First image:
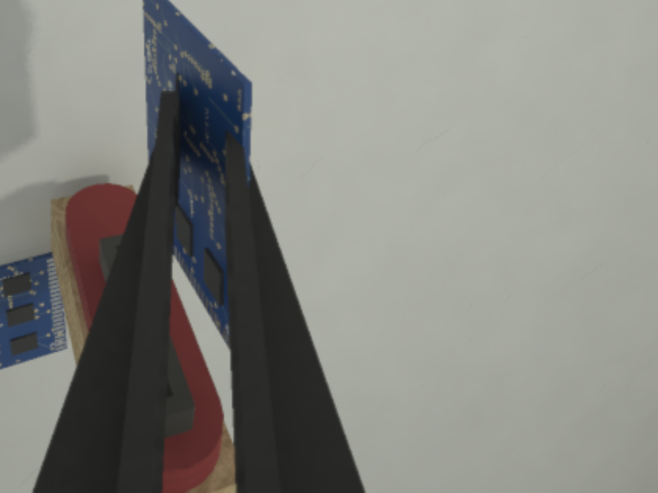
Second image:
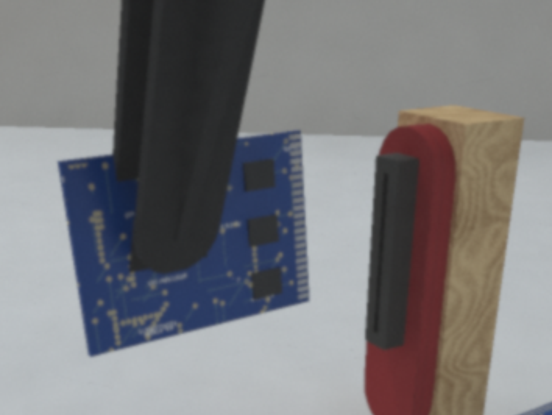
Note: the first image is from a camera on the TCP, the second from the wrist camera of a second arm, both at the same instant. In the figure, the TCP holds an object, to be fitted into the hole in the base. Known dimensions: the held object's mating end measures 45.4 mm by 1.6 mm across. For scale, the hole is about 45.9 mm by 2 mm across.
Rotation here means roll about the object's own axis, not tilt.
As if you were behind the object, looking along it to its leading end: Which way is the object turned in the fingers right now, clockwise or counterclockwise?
counterclockwise

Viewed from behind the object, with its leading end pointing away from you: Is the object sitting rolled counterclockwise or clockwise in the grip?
counterclockwise

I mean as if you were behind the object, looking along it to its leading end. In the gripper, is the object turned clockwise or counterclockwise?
counterclockwise

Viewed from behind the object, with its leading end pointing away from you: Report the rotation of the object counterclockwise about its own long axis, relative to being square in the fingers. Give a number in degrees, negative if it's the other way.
27
